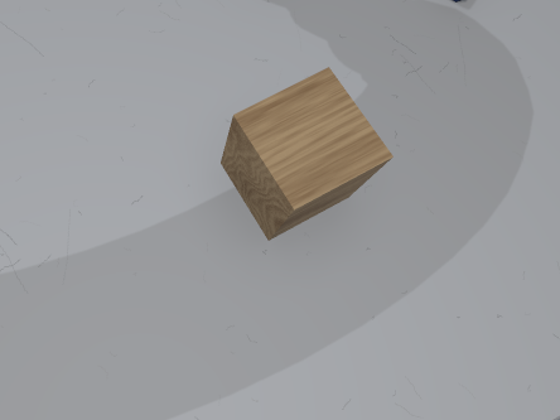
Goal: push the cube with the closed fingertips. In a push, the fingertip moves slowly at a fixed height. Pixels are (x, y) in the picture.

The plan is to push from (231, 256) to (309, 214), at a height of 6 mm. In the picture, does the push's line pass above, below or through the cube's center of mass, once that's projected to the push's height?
Below it

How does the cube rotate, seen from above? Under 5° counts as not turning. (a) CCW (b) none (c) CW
a
